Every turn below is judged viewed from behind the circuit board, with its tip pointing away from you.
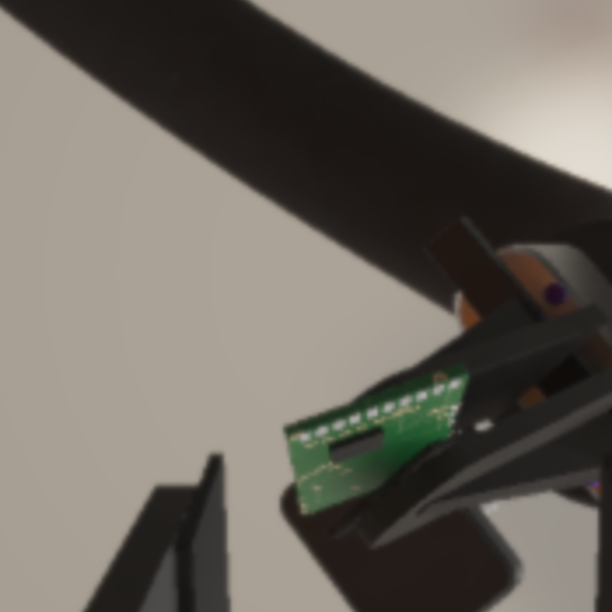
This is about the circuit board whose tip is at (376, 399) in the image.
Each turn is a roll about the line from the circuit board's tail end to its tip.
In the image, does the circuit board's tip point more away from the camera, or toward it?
Toward

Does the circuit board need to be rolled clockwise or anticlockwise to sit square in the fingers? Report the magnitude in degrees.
Clockwise, 17°
